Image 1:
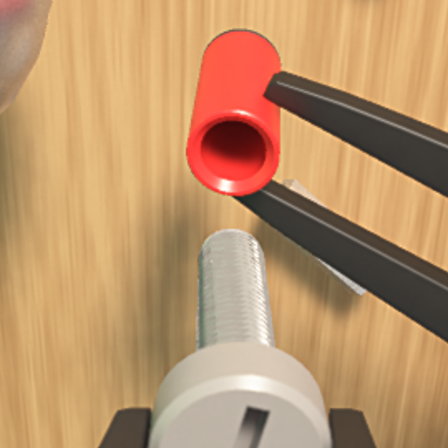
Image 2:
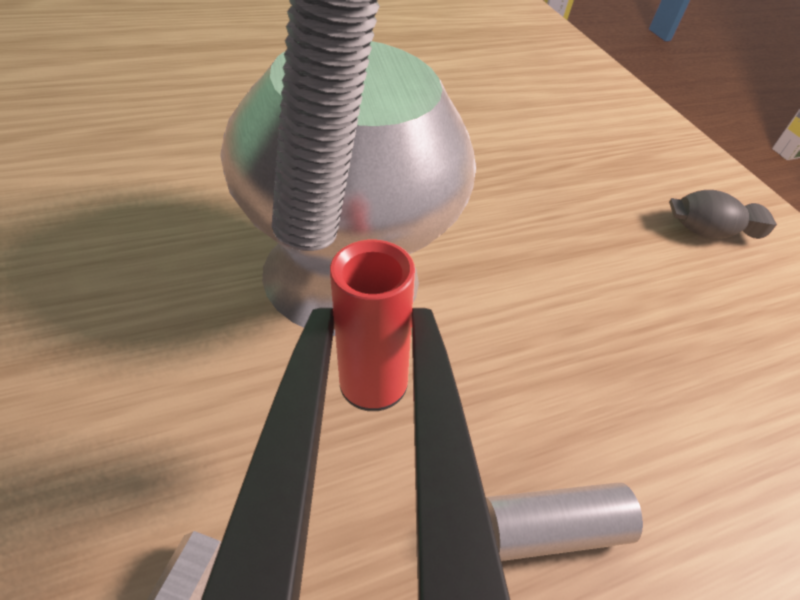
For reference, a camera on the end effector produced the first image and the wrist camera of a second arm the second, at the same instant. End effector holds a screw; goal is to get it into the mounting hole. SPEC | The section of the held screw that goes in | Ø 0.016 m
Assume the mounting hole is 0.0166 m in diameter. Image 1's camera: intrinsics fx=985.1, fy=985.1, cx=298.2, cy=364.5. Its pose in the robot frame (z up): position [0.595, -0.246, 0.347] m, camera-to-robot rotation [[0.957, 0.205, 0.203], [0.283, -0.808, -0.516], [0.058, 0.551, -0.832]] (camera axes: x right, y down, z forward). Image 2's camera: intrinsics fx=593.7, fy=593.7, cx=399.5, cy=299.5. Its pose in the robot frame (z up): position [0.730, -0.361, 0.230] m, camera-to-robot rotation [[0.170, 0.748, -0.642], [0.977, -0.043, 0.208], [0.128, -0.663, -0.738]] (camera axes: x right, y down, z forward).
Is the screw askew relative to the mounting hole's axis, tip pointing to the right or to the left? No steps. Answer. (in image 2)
left
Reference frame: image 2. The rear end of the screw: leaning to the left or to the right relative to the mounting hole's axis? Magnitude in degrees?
right, 10.7°
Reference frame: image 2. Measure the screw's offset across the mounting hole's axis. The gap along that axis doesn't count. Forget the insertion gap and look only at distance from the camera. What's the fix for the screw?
Move it away from the camera.
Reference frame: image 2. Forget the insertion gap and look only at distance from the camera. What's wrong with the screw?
Too close to the camera.
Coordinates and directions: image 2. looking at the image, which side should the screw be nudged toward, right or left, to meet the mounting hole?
right
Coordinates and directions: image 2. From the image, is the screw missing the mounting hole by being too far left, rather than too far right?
Yes
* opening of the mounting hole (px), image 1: (233, 155)
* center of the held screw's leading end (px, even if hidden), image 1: (231, 257)
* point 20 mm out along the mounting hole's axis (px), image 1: (229, 194)
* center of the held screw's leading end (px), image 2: (304, 230)
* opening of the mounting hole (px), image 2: (372, 267)
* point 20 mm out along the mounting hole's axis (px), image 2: (371, 209)
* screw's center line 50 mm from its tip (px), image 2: (331, 19)
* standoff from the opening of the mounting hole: 19.4 mm
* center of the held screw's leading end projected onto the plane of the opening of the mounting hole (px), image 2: (311, 286)
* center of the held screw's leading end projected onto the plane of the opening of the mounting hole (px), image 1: (234, 217)
